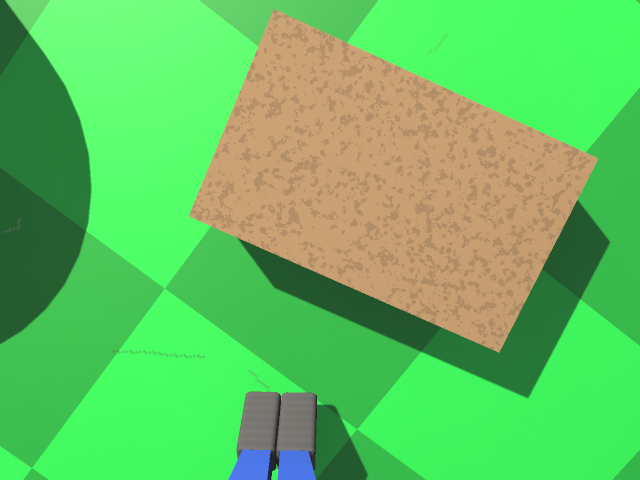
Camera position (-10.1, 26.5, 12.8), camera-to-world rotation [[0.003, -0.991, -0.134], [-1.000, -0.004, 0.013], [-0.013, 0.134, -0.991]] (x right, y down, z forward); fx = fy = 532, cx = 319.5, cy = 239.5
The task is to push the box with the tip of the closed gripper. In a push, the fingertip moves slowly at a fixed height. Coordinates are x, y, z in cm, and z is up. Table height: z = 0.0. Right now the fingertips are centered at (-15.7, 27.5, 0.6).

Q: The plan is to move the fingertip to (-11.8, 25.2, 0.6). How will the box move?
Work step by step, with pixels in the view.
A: The push goes from (281, 403) to (381, 244).
In the view, it goes mostly up.
The center of mass is at (384, 185).
The push's line passes right of the center of mass.
Pushing up, right of the center of mass, turns it counterclockwise.
Answer: It slides, and turns counterclockwise by about 15° (seen from above).
